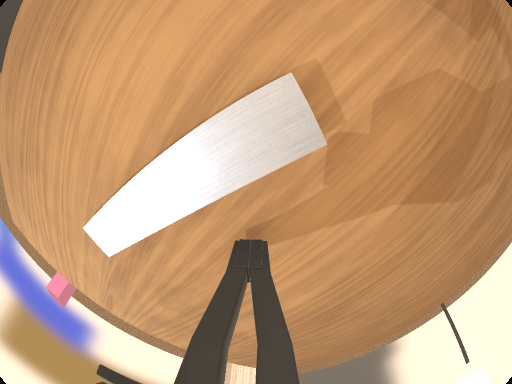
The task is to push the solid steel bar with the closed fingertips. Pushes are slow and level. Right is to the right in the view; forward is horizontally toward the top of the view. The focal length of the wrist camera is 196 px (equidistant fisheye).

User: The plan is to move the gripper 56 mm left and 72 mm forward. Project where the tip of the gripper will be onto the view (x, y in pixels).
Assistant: (149, 142)

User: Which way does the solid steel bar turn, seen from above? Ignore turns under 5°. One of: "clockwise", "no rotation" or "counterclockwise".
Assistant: counterclockwise
